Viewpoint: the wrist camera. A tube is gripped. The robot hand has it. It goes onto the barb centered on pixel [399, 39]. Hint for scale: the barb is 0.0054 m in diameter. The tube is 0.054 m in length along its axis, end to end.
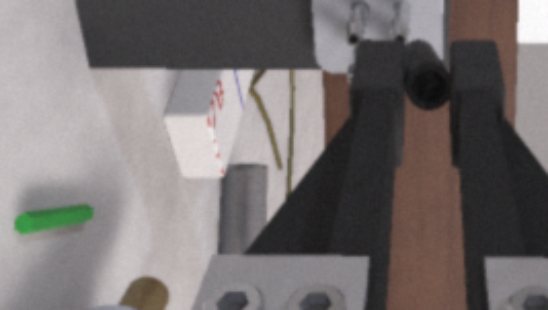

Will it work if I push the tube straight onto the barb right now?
No. Tilt the tube's rear end 24° away from the viewer, pivoting on its leading end. Shift the tube 0.0050 m to the left and 0.0005 m away from the viewer. Then guide it straight on.
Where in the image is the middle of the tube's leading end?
(418, 55)
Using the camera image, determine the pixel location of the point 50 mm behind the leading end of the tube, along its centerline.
(428, 83)
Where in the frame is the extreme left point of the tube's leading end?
(402, 55)
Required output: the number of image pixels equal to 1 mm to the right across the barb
3.8
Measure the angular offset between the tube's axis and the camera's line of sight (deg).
6°
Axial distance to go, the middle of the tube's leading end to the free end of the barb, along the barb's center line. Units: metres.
0.0088 m
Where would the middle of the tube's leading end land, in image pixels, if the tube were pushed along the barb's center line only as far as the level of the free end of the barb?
(419, 39)
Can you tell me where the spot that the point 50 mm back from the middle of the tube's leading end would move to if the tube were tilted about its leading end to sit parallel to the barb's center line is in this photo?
(415, 191)
